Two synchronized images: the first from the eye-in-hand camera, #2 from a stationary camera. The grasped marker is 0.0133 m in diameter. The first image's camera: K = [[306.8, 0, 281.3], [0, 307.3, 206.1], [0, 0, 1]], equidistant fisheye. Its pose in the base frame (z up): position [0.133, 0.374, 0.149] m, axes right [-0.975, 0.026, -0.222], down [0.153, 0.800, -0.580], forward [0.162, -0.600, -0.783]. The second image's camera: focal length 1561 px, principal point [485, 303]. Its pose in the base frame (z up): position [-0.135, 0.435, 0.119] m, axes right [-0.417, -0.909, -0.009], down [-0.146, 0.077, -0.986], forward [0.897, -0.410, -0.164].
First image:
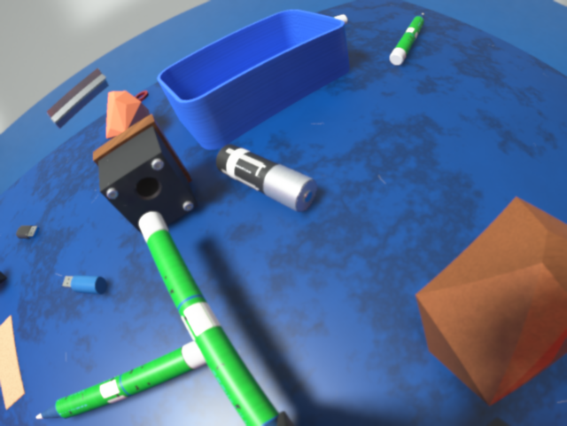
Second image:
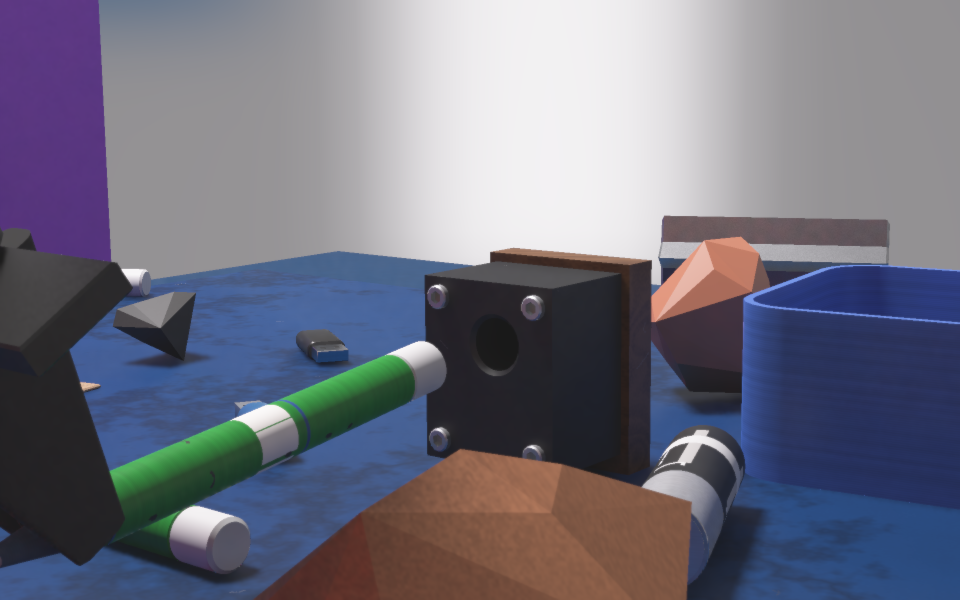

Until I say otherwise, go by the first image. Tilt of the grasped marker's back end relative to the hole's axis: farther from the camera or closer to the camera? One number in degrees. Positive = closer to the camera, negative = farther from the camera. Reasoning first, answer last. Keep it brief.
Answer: Leading end at [150, 220]
50 mm back along its center line: [185, 293]
If it were straight, that would be at [173, 295]
The difference has a component of 2.4 px farther from the camera
At about 1.17 px/mm, that's 2.4 / 1.17 = 2.1 mm
Its back end leans asin(2.1 / 50) = 2° that way, so its leading end points closer to the camera
Final answer: -2
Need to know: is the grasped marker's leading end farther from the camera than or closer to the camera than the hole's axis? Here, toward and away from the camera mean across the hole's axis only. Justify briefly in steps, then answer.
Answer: The first image: leading end at [150, 220], hole at [148, 188]
The second image: leading end at [427, 365], hole at [494, 345]
Let g be the gap along the axis, d the offset away from the first image's camera, and s the offset to the right in the first image
s ≈ -3.4 mm
In the first image it looks 16.8 mm out along the axis: 0.62 g + 0.78 d + 0.01 s = 16.8
In the second image it looks 0.8 mm across the axis (down is positive): 0.78 d + 0.62 s = 0.8
Solving: g = 22.5 mm, d = 3.7 mm
Final answer: Farther
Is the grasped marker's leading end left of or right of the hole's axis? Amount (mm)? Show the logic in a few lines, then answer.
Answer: Leading end at [150, 220], hole at [148, 188]
Gap along the axis ≈ 22.4 mm
Pushed straight in, it lands at [143, 194]
Its miss has a component of 5.5 px left
Scale that way ≈ 1.64 px/mm
Offset = 5.5 / 1.64 = 3.4 mm
Final answer: 3.4 mm left
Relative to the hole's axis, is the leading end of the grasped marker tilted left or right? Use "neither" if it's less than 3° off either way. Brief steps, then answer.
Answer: Leading end at [150, 220]
50 mm back along its center line: [185, 293]
If it were straight, that would be at [173, 295]
The difference has a component of 12.4 px right
At about 2.17 px/mm, that's 12.4 / 2.17 = 5.7 mm
Its back end leans asin(5.7 / 50) = 7° that way, so its leading end points left
Final answer: Left
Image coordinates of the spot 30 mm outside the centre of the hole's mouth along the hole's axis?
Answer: [157, 223]
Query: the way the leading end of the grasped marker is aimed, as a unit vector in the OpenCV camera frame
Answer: [-0.56, -0.63, 0.53]
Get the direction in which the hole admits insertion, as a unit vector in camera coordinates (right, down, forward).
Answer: [-0.47, -0.64, 0.61]
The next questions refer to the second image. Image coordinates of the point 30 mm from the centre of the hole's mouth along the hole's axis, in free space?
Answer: [421, 363]
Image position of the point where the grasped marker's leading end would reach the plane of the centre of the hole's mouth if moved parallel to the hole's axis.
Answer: [480, 351]
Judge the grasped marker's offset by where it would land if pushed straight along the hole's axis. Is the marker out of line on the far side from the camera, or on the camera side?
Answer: On the far side from the camera, 5.0 mm.
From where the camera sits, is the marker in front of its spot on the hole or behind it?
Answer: behind
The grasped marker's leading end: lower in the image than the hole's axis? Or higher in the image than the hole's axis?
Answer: Lower
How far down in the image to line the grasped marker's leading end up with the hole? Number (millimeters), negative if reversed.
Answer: -0.8
